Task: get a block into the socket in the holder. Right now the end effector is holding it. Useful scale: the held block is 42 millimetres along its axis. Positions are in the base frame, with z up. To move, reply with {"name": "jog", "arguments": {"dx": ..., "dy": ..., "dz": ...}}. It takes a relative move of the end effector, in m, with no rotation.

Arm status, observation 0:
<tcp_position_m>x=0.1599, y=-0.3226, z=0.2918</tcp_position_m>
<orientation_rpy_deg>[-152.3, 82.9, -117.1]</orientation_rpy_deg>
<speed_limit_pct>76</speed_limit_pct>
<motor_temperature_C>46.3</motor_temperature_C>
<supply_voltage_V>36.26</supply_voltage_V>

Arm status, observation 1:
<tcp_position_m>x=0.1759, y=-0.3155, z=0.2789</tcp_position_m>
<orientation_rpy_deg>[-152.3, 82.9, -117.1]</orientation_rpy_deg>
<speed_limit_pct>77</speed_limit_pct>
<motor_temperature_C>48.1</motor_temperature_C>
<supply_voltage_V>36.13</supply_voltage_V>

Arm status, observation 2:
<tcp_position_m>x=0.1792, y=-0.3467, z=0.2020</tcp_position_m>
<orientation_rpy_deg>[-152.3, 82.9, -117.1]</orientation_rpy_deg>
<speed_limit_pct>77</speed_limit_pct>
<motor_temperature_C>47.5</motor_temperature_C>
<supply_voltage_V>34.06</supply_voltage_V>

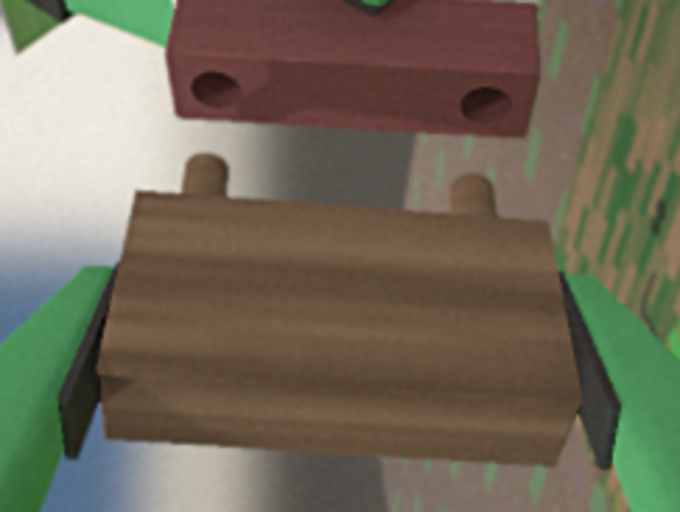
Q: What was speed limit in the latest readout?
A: 77%

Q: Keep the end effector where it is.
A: {"name": "jog", "arguments": {"dx": 0.0000, "dy": 0.0000, "dz": 0.0000}}
